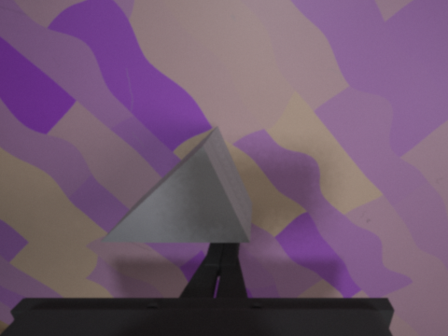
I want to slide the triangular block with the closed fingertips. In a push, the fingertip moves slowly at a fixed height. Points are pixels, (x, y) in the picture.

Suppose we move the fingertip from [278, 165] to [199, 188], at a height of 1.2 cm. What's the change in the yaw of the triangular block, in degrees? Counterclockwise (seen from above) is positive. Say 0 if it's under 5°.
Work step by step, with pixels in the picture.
In the picture, it goes mostly left.
The center of mass is at [193, 194]. Projected to the push's height, it's at [196, 189].
The push's line passes through the center of mass.
Pushing left, through the center of mass, slides it with almost no turn.
Answer: 0
